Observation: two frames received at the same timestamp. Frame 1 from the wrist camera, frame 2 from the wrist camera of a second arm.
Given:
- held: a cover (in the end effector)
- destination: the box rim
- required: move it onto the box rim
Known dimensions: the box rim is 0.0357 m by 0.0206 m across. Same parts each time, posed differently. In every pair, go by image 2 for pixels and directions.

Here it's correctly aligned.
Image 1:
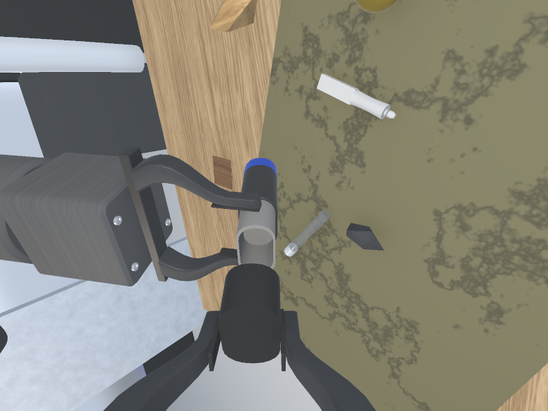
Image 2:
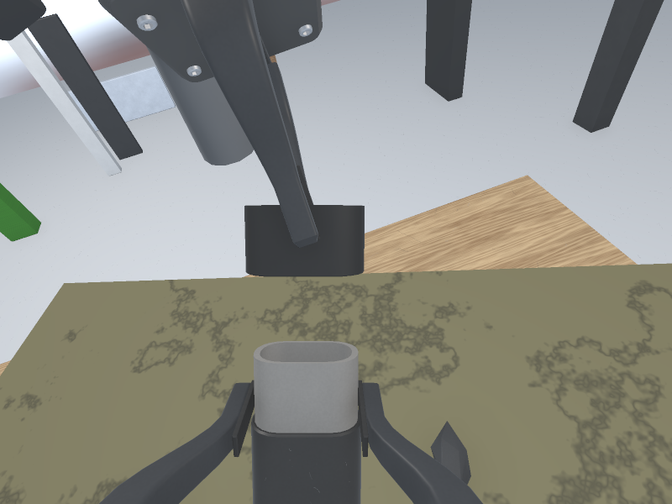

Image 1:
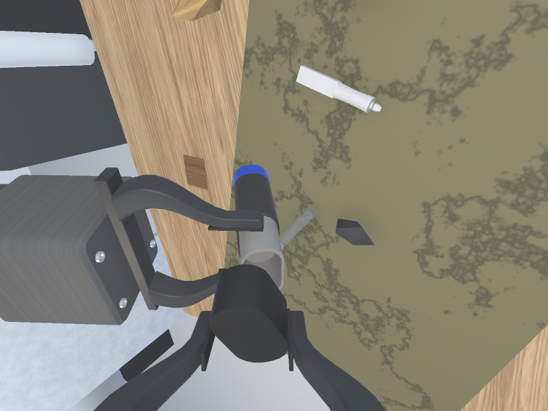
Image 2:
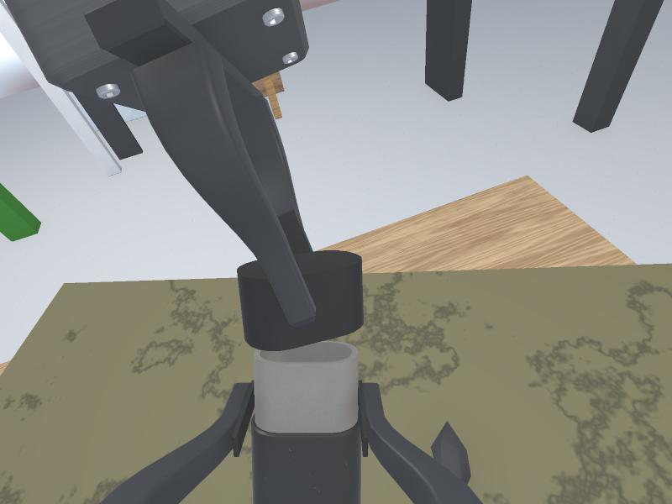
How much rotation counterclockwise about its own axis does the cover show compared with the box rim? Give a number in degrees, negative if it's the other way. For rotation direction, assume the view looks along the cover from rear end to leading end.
25
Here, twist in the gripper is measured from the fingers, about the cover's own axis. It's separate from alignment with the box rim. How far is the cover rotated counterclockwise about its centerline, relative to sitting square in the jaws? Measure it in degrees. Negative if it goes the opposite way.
25
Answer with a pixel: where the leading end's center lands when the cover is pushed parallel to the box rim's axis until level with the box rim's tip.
[305, 357]

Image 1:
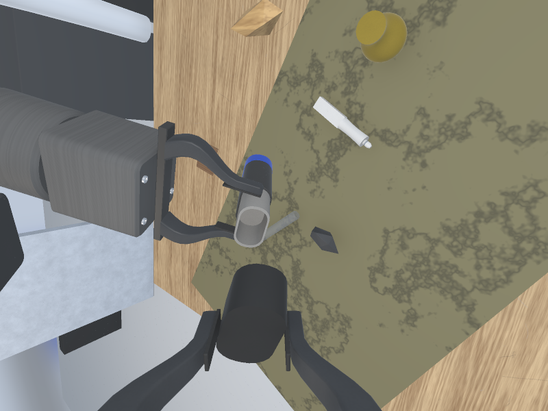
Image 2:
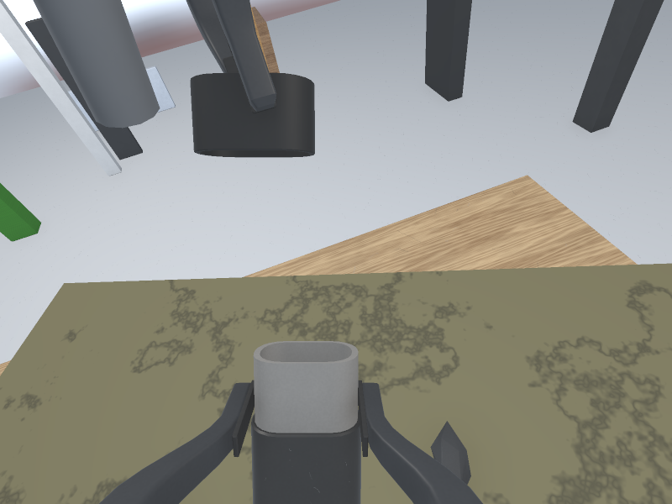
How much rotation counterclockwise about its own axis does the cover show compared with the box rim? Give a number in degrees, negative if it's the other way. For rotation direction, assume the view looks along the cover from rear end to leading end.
-2
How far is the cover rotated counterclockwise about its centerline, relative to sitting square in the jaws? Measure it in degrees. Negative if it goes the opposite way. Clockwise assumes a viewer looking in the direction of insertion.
-17
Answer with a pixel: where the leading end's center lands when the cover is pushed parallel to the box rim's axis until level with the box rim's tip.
[260, 348]

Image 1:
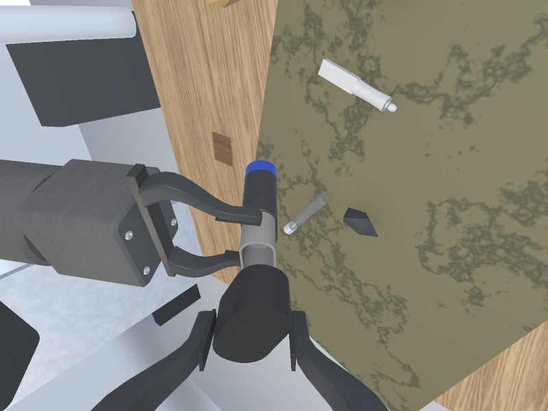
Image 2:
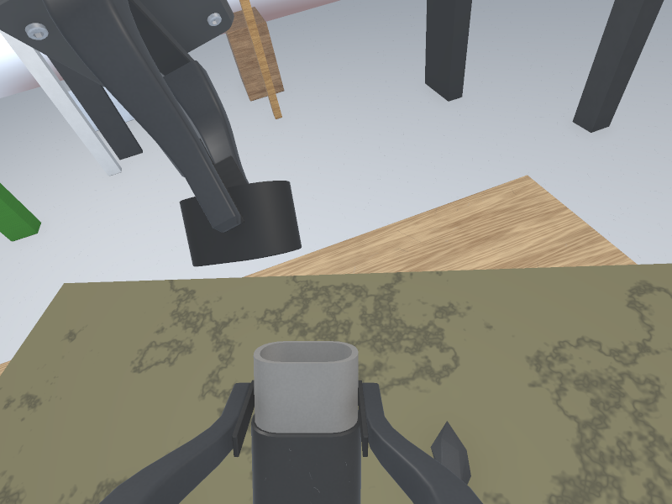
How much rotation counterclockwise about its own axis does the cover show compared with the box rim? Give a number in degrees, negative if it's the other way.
-30
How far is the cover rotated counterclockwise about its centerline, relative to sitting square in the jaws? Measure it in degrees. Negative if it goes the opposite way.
-30
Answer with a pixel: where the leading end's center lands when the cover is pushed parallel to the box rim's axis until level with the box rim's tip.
[249, 351]
